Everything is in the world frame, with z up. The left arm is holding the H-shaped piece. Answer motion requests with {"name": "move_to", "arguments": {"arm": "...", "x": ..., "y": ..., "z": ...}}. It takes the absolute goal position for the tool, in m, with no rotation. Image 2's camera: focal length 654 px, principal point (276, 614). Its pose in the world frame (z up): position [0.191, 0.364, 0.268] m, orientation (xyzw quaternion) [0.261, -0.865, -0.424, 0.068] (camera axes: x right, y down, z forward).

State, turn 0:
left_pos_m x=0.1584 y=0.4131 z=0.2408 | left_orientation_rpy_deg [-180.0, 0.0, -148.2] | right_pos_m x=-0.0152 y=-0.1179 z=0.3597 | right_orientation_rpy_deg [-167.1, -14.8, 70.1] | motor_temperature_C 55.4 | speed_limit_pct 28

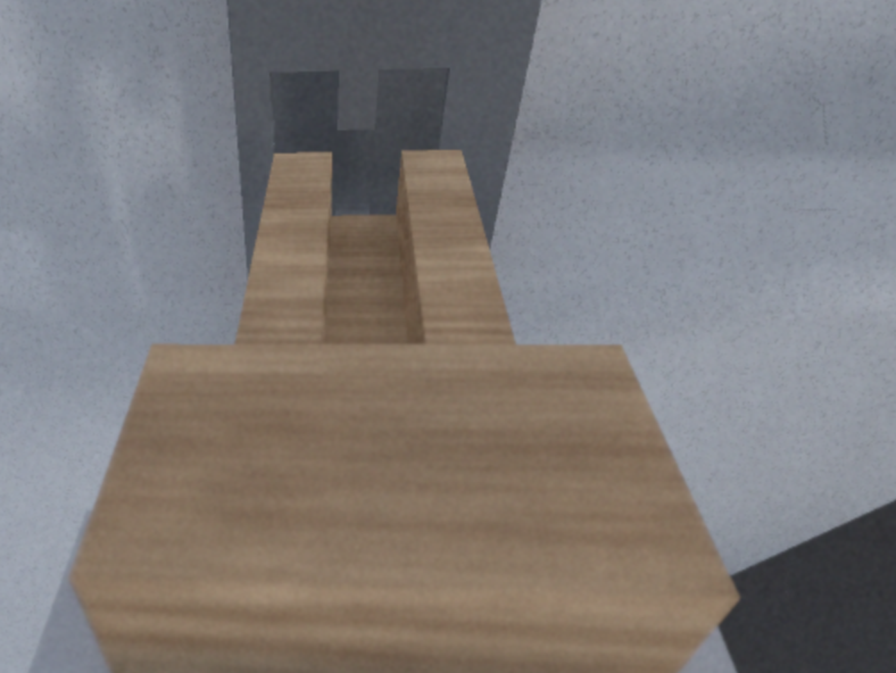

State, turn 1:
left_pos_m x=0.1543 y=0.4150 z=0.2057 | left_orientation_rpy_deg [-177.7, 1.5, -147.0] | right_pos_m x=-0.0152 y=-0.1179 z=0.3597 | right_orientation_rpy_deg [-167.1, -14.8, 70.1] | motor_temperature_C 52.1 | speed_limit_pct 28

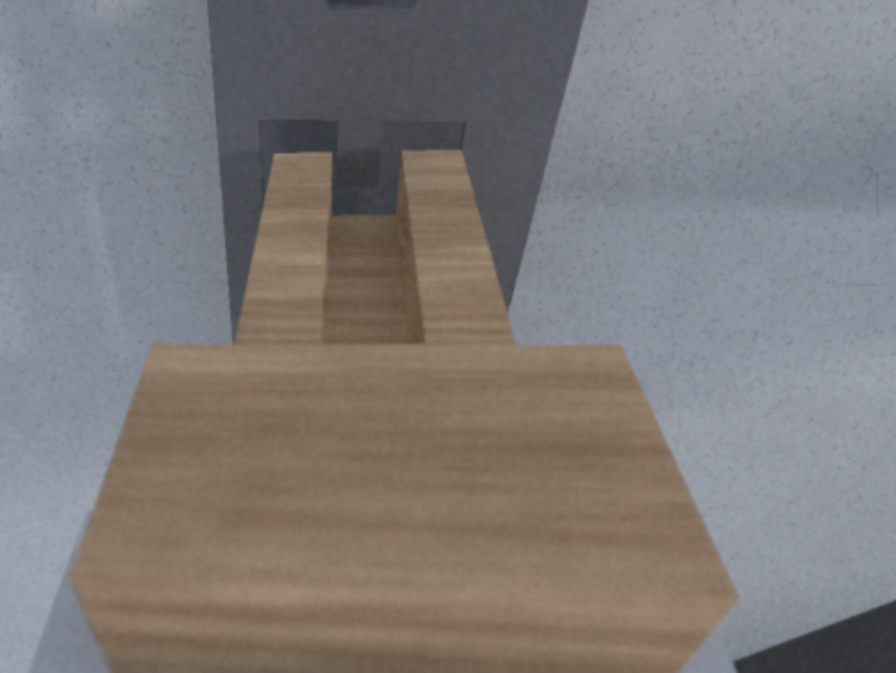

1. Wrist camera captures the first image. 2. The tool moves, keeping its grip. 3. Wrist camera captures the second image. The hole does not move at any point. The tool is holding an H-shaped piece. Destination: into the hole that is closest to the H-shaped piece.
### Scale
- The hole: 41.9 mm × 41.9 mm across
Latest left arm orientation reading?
[-177.7, 1.5, -147.0]
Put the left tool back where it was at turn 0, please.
{"name": "move_to", "arguments": {"arm": "left", "x": 0.1584, "y": 0.4131, "z": 0.2408}}
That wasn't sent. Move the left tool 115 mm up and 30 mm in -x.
{"name": "move_to", "arguments": {"arm": "left", "x": 0.1243, "y": 0.4150, "z": 0.3207}}
